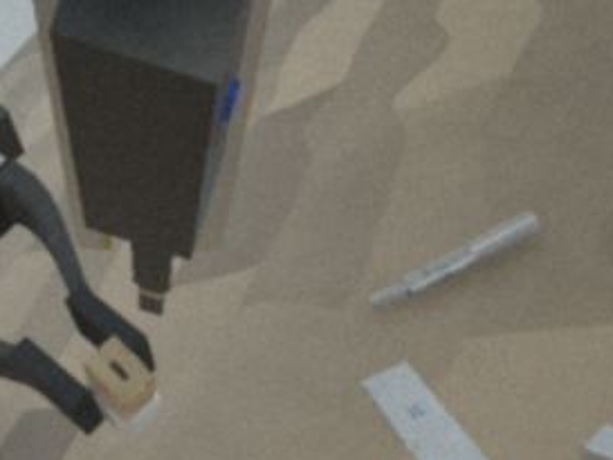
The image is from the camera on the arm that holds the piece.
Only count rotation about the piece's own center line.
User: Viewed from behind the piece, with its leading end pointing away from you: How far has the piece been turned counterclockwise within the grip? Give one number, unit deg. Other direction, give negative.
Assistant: -17
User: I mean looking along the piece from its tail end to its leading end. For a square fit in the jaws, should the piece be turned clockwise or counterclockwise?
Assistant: Counterclockwise
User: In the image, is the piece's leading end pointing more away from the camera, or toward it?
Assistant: Away
